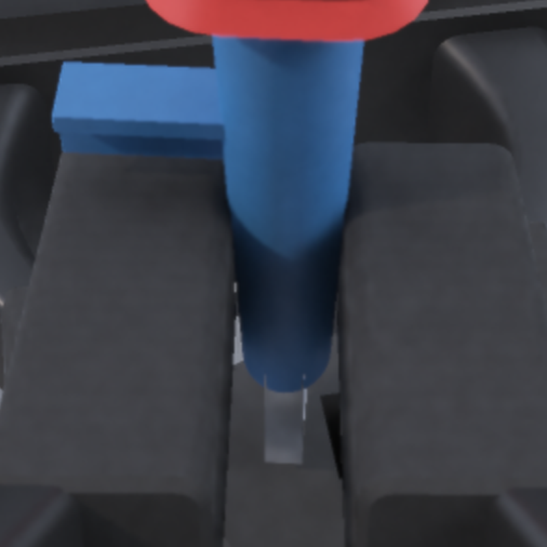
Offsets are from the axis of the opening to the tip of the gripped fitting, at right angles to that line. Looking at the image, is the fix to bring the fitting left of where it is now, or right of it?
The fix is to bring it right.
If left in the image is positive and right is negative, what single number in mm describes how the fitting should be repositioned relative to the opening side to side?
-4 mm
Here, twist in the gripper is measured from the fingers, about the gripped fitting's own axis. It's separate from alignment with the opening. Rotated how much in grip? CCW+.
-3°
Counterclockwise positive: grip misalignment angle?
-3°
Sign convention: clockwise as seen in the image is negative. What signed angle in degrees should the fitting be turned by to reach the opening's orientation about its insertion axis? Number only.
13
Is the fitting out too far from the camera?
No
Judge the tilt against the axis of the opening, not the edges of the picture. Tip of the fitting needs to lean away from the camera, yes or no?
No
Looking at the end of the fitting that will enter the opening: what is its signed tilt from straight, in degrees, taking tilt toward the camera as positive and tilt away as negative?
-4°
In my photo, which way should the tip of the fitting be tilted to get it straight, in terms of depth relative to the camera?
Toward the camera
